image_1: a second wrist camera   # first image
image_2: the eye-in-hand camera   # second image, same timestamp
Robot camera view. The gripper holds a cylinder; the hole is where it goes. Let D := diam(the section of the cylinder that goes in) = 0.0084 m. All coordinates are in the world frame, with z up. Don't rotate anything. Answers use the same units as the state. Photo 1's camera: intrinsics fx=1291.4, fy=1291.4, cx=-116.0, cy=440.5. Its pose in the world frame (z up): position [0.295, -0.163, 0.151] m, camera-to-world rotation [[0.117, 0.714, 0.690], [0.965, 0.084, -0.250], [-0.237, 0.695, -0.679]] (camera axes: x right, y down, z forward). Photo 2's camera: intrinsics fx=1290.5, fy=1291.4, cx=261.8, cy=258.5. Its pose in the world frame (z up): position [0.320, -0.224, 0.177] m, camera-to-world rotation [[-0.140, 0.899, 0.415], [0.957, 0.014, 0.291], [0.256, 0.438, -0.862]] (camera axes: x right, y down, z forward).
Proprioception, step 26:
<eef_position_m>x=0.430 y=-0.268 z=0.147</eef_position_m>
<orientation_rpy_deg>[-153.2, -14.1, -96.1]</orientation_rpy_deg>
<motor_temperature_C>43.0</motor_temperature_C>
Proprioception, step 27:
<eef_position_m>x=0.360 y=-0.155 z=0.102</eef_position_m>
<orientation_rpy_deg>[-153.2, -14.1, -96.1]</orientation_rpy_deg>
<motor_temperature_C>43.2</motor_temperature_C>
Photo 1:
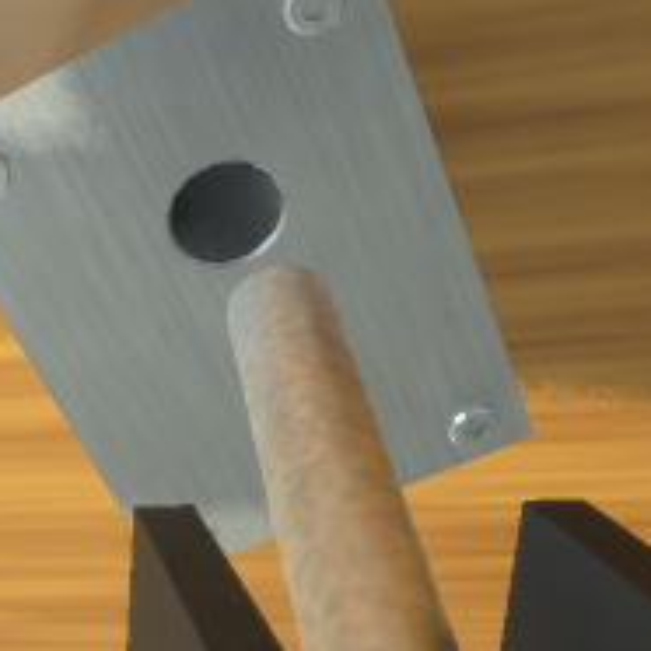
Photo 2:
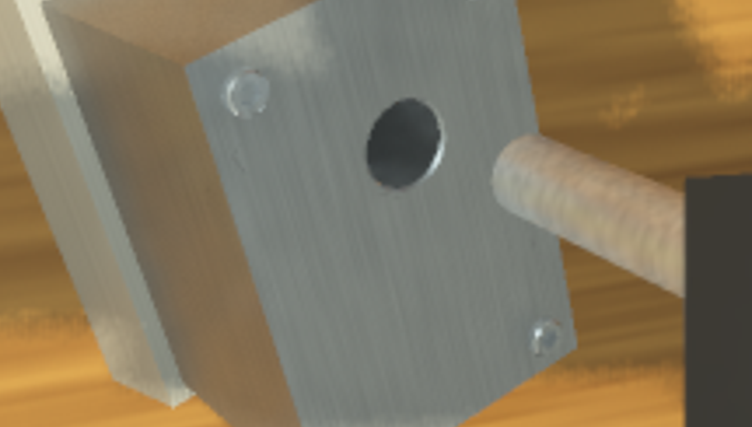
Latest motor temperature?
43.2 C
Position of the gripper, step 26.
x=0.430 y=-0.268 z=0.147
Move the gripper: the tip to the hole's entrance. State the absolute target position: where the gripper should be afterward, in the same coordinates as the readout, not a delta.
x=0.365 y=-0.160 z=0.082
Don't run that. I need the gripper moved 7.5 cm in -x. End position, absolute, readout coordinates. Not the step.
x=0.285 y=-0.155 z=0.102
